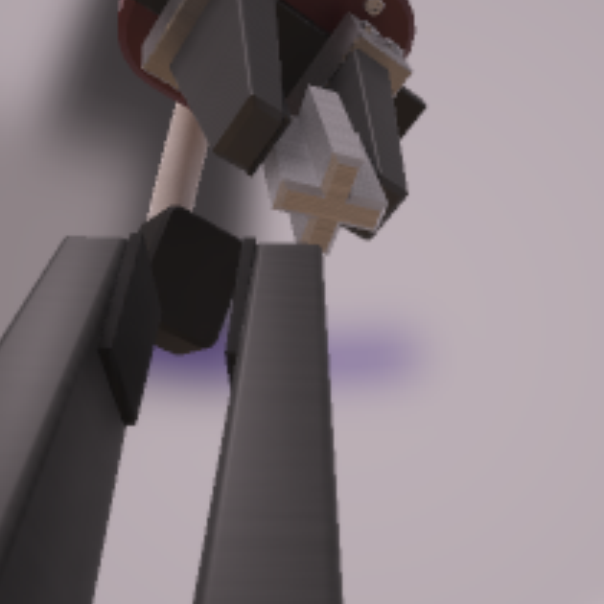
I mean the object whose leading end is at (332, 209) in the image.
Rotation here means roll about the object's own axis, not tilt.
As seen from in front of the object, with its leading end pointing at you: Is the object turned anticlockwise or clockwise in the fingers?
Anticlockwise
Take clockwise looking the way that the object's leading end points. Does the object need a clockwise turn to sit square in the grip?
No
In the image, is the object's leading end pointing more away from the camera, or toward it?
Toward
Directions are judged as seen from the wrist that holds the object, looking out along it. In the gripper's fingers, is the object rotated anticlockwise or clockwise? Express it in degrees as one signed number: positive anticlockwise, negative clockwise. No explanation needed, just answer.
-18
